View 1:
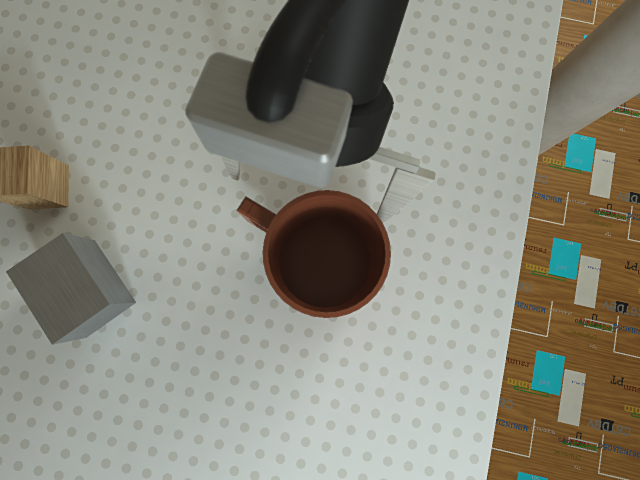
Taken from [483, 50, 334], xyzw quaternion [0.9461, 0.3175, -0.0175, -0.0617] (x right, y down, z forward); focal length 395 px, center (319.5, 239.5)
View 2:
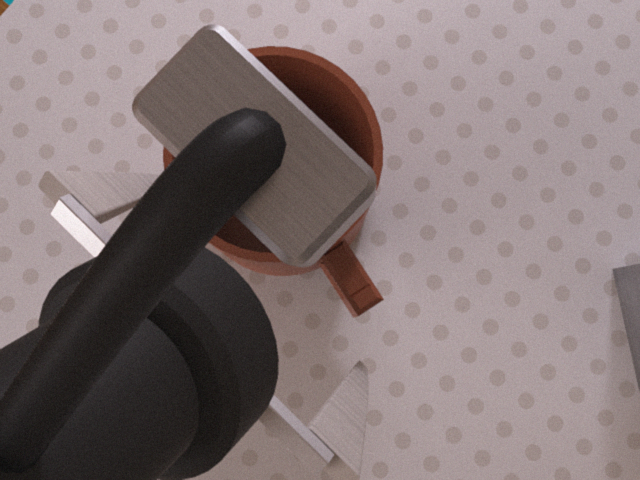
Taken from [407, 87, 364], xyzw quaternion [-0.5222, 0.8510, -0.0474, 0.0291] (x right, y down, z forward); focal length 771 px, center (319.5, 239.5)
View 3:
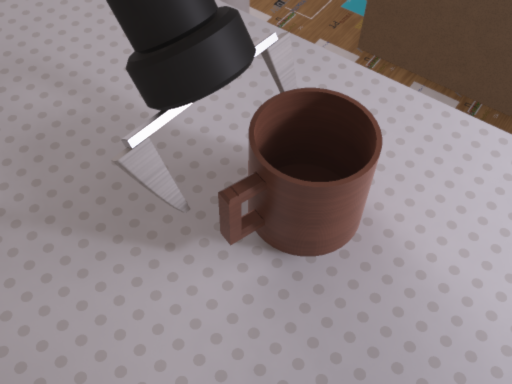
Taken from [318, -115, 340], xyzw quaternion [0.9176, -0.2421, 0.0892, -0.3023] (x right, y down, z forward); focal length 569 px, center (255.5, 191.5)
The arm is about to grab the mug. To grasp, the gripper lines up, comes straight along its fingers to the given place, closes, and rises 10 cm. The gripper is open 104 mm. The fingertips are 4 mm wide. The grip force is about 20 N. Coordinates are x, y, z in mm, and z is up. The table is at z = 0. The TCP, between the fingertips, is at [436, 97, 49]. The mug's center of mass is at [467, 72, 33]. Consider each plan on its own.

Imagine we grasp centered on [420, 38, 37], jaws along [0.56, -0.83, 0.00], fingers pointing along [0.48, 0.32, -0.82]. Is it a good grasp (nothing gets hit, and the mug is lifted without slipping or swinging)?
No

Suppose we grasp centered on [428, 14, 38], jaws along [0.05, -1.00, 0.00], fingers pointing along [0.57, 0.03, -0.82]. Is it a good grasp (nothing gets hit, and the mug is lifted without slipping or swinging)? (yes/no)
no

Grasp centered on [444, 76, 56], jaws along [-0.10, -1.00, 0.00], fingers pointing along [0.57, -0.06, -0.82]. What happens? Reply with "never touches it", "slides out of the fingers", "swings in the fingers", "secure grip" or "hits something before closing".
secure grip

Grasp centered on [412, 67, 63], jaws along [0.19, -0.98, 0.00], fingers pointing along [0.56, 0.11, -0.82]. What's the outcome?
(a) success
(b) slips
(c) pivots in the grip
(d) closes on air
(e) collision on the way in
a

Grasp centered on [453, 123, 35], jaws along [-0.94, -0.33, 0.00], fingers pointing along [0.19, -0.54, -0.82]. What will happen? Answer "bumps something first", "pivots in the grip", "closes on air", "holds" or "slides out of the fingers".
closes on air

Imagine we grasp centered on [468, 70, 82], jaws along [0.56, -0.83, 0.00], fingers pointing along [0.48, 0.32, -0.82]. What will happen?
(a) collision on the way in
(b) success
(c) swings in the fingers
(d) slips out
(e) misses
e
